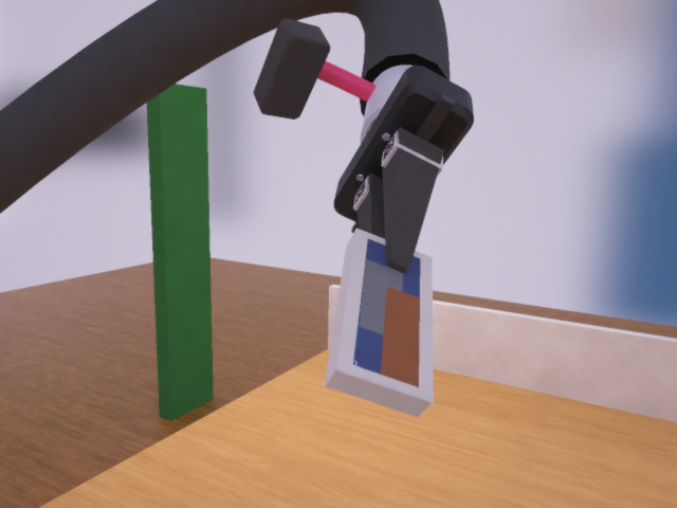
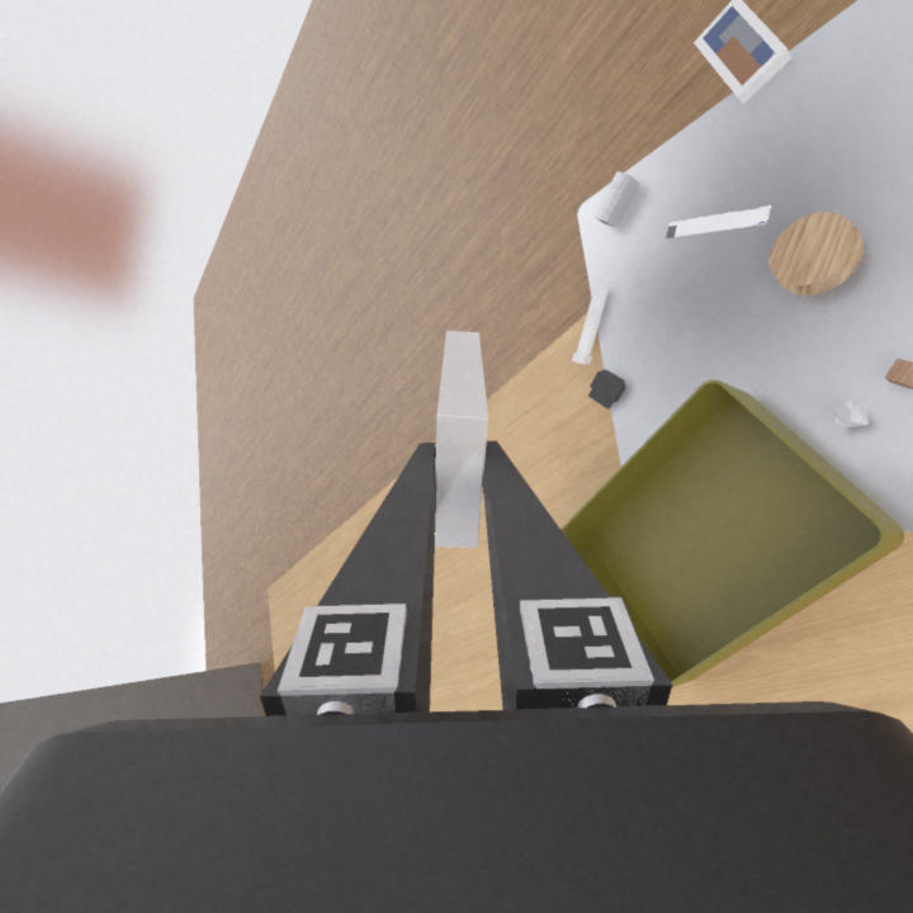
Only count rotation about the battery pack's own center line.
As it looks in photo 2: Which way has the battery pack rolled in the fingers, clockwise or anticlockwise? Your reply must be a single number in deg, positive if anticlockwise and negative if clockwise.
-4
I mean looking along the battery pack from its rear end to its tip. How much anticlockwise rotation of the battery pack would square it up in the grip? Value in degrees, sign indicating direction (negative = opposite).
4
